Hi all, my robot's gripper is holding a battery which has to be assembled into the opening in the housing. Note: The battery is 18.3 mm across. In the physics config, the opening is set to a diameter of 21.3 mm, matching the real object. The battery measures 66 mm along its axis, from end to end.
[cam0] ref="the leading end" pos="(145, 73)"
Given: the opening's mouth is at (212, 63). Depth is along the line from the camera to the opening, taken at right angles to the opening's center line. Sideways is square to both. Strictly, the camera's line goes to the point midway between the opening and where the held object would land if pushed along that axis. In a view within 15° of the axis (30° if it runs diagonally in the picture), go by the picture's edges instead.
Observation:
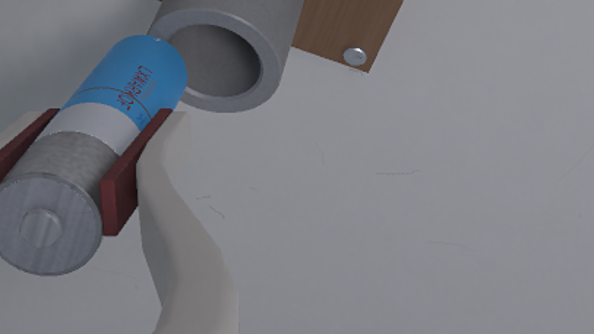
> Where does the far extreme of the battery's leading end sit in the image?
(130, 108)

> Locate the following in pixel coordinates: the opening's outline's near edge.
(226, 31)

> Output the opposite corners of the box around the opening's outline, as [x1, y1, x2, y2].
[164, 26, 259, 99]

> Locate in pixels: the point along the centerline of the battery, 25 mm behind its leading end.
(113, 120)

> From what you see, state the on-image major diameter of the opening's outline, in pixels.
98 px

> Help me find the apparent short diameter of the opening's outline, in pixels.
69 px

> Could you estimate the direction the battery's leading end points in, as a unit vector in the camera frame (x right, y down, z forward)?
[-0.03, -0.29, 0.96]

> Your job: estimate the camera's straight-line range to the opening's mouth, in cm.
22.3 cm

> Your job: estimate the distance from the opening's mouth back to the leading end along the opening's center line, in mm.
3 mm

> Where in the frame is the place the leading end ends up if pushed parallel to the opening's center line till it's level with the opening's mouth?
(150, 63)

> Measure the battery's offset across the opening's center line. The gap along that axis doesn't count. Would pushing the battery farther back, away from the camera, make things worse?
Yes

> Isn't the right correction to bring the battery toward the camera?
Yes

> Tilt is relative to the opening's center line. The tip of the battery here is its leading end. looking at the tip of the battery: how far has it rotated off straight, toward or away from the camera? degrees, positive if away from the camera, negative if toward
+22°

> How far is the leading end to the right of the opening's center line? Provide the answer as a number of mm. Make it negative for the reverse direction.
-12
